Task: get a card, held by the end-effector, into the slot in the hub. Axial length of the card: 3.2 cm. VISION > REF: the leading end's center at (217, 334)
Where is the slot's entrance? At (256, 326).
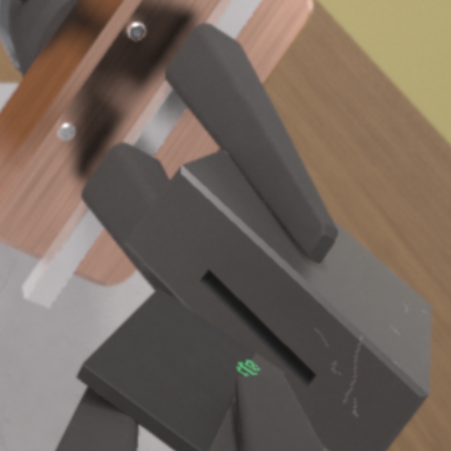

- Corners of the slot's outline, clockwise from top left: (208, 268), (316, 375), (306, 388), (199, 280)
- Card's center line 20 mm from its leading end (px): (183, 386)
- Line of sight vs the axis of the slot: 22 deg
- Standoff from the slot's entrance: 12.5 mm
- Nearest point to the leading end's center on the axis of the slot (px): (238, 350)
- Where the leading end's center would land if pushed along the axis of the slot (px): (236, 311)

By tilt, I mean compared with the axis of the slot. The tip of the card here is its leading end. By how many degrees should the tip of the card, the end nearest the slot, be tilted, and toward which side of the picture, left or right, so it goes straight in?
2° to the right

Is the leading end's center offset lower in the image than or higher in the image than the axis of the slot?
Higher

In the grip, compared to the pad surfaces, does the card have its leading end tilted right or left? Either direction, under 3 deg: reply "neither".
Right

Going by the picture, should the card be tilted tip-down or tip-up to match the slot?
tip-down

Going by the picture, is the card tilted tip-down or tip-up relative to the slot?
tip-up

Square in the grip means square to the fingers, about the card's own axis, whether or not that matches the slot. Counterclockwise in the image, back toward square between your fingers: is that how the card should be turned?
Yes

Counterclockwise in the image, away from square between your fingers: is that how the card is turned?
No

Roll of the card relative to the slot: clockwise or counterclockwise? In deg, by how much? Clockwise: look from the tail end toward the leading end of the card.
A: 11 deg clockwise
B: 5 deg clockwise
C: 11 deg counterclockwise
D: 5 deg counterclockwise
C

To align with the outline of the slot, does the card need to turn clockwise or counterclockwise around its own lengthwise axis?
Clockwise
